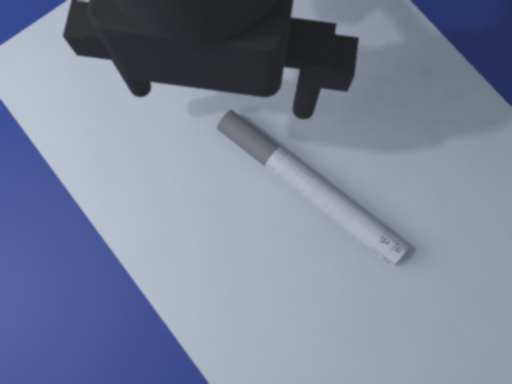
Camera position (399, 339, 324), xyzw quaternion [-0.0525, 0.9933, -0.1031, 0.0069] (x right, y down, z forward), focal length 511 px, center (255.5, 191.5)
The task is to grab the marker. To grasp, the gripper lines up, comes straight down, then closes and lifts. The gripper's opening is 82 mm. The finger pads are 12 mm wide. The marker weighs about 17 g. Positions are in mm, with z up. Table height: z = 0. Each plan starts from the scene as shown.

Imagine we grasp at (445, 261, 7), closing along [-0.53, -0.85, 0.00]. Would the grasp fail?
Yes.

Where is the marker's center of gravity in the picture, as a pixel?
(309, 185)

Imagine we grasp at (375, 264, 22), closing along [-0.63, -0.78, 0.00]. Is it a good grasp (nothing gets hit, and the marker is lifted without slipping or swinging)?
No.

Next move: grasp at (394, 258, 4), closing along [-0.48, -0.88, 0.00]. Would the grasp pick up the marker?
Yes.

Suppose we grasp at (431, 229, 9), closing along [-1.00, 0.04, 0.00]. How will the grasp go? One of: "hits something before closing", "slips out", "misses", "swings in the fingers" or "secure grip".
slips out
